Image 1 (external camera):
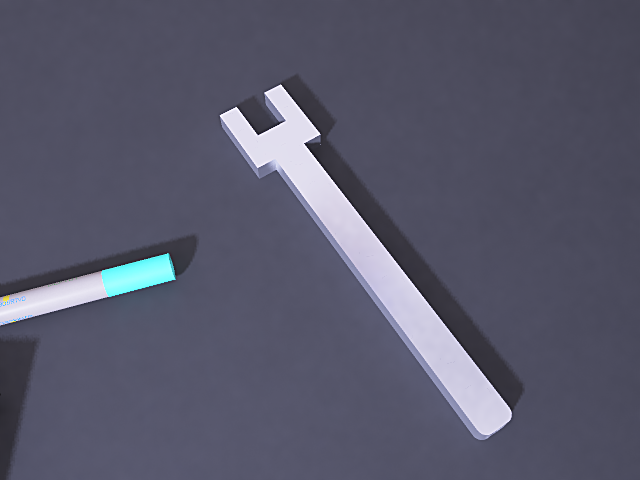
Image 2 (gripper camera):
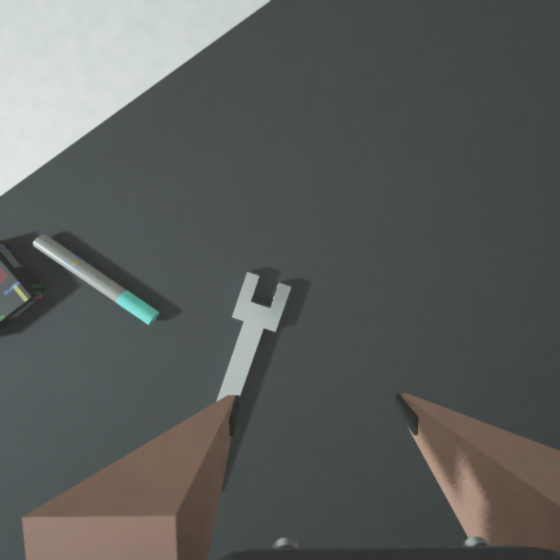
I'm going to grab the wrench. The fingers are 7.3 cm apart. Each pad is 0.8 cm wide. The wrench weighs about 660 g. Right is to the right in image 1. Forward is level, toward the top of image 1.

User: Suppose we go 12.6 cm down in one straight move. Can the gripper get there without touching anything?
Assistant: Yes
